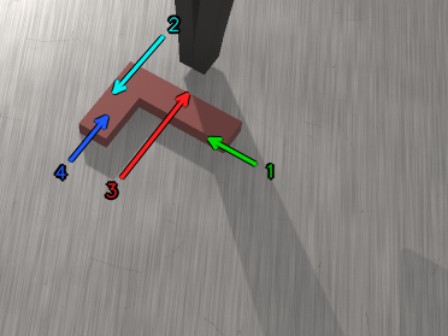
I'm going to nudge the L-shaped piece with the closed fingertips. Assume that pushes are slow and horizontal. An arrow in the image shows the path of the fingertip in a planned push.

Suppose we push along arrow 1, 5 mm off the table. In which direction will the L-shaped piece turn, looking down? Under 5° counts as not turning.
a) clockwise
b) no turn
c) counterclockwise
b
